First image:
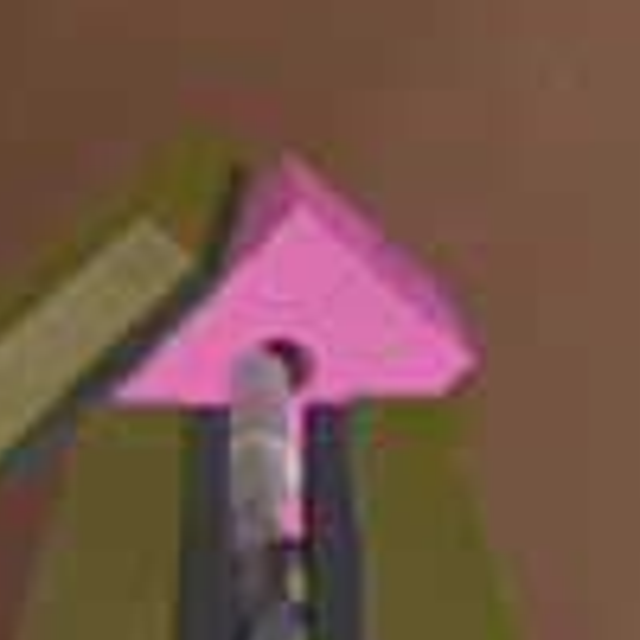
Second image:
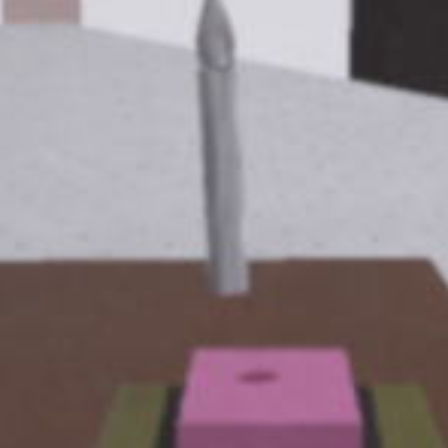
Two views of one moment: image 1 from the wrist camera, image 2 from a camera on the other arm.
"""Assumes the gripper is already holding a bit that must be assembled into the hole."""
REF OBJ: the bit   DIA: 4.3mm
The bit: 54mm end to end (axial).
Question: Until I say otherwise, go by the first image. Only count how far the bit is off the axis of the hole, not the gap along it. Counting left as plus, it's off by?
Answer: 1.9 mm

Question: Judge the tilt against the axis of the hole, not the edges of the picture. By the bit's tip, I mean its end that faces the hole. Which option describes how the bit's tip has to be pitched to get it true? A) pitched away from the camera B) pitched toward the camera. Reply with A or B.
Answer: B

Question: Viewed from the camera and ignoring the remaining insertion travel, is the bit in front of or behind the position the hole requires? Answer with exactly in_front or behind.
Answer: in_front

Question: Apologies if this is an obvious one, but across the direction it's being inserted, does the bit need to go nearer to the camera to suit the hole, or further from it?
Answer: further

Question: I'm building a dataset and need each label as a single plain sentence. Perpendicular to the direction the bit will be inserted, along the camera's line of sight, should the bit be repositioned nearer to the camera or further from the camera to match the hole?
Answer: It should be repositioned further from the camera.
